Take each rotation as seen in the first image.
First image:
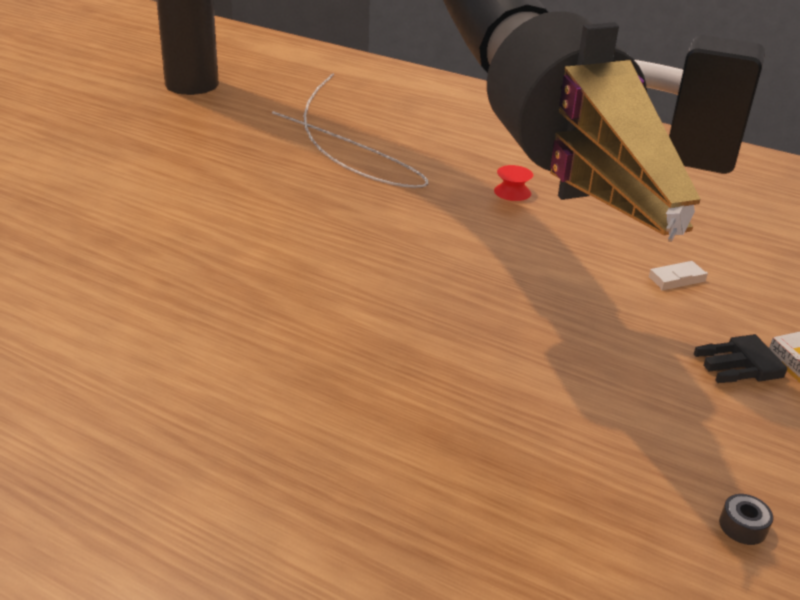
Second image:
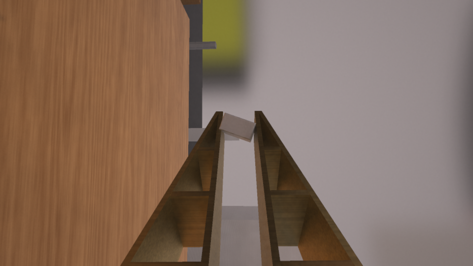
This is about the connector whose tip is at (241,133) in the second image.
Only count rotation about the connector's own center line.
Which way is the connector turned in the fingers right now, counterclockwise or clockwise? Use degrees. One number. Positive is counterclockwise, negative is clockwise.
20
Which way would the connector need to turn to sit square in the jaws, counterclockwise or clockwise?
Clockwise
